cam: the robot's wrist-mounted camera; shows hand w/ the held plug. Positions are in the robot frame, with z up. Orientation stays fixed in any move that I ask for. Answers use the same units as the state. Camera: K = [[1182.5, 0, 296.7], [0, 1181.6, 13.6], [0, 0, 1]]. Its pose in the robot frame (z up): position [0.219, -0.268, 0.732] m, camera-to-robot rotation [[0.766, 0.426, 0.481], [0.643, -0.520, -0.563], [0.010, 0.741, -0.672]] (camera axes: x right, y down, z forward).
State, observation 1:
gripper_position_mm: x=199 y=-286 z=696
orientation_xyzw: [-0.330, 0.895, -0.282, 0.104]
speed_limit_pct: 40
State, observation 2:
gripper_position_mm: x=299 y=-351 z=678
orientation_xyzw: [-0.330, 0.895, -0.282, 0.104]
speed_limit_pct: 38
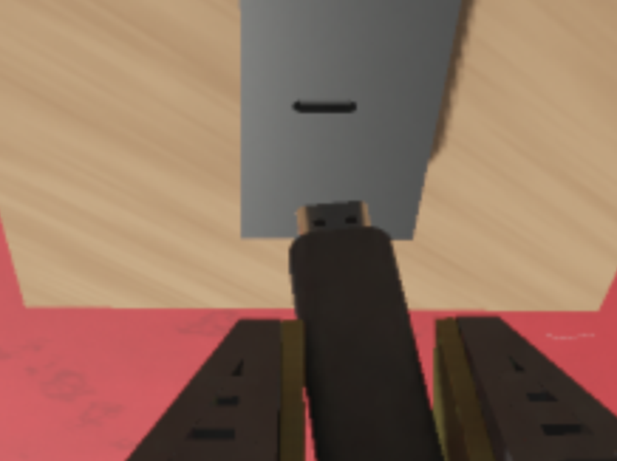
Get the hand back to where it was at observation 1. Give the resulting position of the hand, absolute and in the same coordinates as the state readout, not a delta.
x=199 y=-286 z=696
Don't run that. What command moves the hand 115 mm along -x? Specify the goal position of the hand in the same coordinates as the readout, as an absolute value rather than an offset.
x=184 y=-351 z=678
